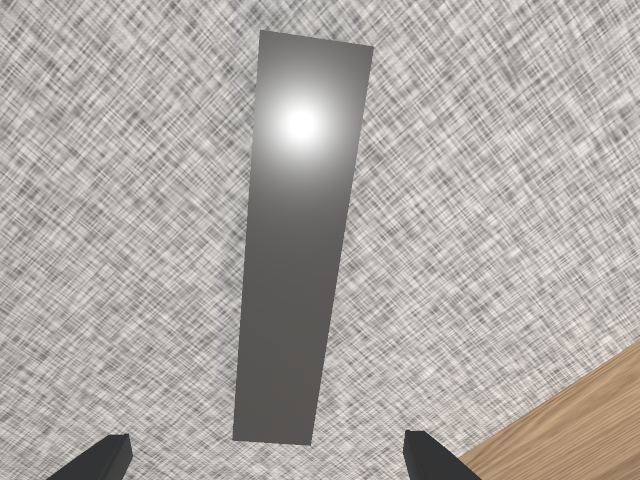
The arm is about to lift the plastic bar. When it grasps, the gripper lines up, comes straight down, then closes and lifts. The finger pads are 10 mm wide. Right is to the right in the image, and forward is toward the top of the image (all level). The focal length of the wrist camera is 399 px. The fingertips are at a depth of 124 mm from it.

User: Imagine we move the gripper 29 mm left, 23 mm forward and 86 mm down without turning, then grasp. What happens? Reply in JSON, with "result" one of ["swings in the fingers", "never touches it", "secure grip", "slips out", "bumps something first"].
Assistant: {"result": "bumps something first"}

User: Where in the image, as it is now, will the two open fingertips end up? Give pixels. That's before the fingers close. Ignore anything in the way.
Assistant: (135, 263) and (309, 263)

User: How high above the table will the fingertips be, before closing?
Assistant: 4 mm

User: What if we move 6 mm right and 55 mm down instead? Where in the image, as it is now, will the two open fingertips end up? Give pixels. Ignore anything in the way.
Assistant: (197, 338) and (388, 338)

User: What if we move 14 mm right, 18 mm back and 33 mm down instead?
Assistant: (207, 407) and (415, 405)

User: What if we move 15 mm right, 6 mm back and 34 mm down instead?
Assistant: (208, 382) and (420, 381)

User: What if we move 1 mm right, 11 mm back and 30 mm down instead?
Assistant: (169, 401) and (386, 399)

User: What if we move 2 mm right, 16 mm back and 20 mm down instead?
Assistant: (164, 432) and (392, 430)
